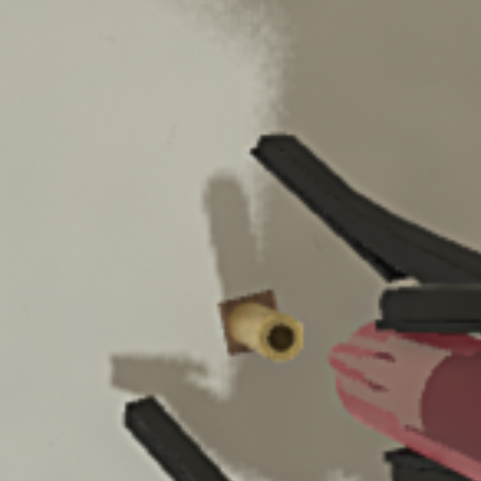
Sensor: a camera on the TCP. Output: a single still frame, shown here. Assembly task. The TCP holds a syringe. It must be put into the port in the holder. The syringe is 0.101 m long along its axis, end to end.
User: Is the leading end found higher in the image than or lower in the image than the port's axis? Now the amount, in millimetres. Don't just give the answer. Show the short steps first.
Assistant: Leading end at (341, 357), port at (281, 337)
Gap along the axis ≈ 61.9 mm
Pushed straight in, it lands at (251, 317)
Its miss has a component of 21.0 px toward the top of the picture
Scale that way ≈ 5.37 px/mm
Offset = 21.0 / 5.37 = 3.9 mm
Answer: Higher, 3.9 mm
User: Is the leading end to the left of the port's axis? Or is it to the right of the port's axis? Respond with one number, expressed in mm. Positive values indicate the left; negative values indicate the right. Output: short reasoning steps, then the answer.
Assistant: Leading end at (341, 357), port at (281, 337)
Gap along the axis ≈ 61.9 mm
Pushed straight in, it lands at (251, 317)
Its miss has a component of 29.7 px to the left
Scale that way ≈ 5.27 px/mm
Offset = 29.7 / 5.27 = 5.6 mm
Answer: +5.6
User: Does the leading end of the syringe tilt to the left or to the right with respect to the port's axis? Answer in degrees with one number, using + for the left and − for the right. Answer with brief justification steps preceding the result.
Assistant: Leading end at (341, 357)
50 mm back along its center line: (468, 402)
If it were straight, that would be at (468, 412)
The difference has a component of 0.2 px to the left
At about 8.79 px/mm, that's 0.2 / 8.79 = 0.0 mm
Its back end leans asin(0.0 / 50) = 0° that way
Answer: 0
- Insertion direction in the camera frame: [-0.30, -0.14, 0.94]
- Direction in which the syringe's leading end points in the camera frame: [-0.30, -0.12, 0.95]
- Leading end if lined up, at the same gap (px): (380, 383)
